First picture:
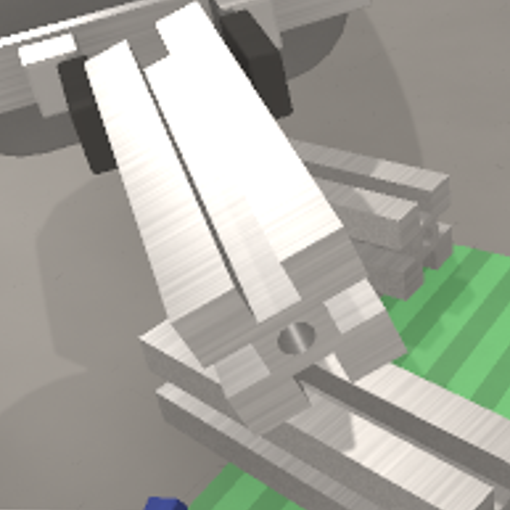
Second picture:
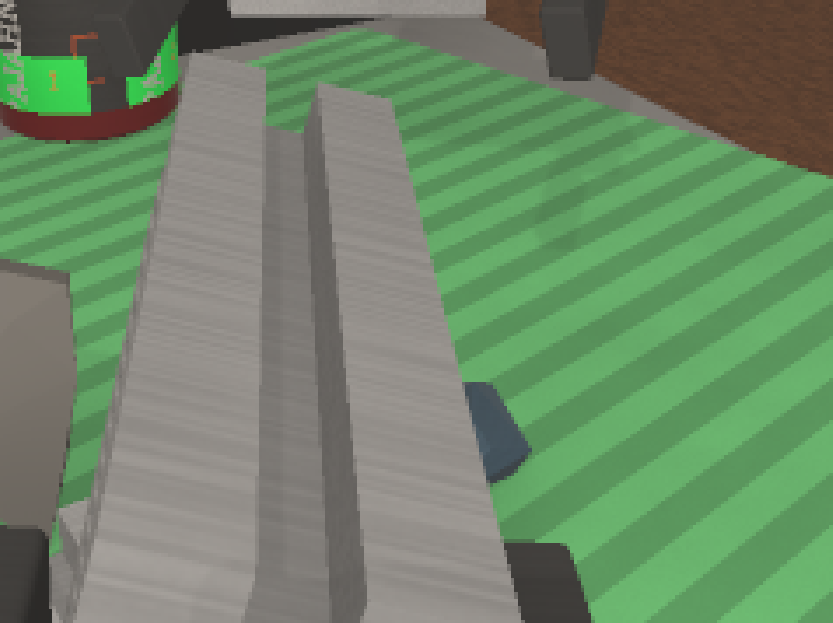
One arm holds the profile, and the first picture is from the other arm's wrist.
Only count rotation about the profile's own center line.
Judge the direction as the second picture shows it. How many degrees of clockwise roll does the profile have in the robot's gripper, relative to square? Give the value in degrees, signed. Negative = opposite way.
13.3

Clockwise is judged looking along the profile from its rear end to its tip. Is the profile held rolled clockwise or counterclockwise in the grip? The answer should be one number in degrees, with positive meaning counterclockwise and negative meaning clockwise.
-13.3

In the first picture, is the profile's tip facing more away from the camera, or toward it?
toward

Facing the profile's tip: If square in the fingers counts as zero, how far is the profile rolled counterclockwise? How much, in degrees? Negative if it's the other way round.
13.3
